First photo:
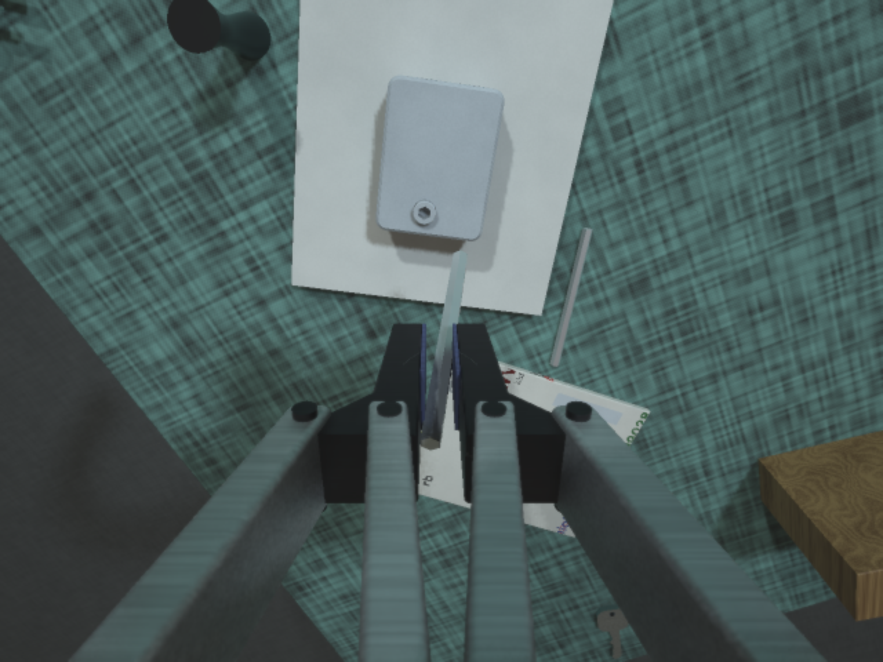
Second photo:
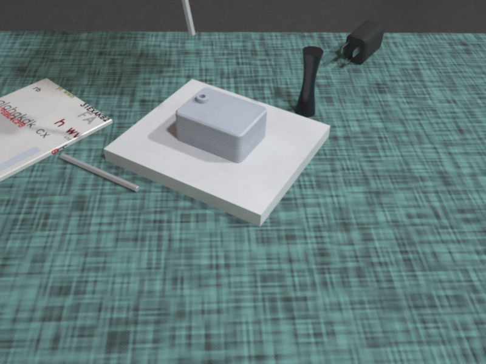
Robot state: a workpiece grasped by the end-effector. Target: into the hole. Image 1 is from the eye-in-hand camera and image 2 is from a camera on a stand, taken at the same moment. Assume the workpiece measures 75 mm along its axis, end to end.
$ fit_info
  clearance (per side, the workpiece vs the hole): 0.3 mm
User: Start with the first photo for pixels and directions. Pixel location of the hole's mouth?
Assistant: [424, 213]

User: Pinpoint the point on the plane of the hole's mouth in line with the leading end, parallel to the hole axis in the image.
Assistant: [453, 215]

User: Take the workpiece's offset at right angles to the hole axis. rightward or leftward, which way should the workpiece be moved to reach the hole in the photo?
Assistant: leftward

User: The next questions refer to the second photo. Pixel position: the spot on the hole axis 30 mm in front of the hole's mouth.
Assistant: [201, 62]

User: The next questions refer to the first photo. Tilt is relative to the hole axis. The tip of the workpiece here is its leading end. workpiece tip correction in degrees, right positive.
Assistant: -7

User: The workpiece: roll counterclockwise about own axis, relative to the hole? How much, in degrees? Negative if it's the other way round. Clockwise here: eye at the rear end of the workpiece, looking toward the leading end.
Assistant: 8

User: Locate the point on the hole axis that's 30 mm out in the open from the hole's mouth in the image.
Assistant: [423, 231]

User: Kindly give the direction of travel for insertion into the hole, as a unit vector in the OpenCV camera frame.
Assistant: [0.00, -0.41, 0.91]

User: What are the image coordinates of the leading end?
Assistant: [460, 256]

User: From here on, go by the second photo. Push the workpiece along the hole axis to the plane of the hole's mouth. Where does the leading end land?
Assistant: [194, 103]

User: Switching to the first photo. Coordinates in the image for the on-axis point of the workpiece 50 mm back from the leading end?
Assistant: [443, 364]

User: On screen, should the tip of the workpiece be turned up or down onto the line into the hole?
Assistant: down

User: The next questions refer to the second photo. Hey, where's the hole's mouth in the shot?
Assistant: [202, 96]

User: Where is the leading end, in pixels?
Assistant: [192, 35]

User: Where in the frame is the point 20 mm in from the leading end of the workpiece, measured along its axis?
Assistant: [186, 6]

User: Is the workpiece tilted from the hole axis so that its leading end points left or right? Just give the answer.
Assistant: Right

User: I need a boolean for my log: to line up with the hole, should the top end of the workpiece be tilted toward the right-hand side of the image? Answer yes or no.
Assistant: yes

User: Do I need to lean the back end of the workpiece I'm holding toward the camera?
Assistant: Yes.

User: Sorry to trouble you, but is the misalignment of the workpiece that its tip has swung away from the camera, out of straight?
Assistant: No
